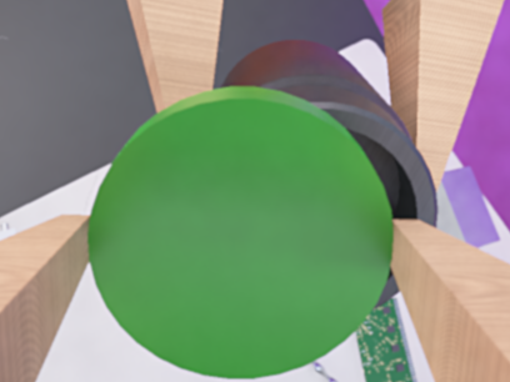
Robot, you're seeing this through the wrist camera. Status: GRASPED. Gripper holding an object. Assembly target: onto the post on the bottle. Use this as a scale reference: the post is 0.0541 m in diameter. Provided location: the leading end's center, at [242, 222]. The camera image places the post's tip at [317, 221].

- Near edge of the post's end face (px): [309, 109]
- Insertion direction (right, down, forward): [-0.02, -0.24, 0.97]
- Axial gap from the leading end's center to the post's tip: 2 mm
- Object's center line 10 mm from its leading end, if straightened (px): [241, 245]
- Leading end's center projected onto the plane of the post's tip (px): [243, 217]

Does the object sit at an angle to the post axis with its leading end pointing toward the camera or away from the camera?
Away

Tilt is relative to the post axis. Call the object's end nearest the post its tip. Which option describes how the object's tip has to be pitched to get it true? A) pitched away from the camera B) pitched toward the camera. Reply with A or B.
B

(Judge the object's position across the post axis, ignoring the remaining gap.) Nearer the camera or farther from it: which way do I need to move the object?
Farther from it.

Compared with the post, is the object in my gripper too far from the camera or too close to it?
It's too close to the camera.

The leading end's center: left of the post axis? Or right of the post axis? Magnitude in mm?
16 mm left
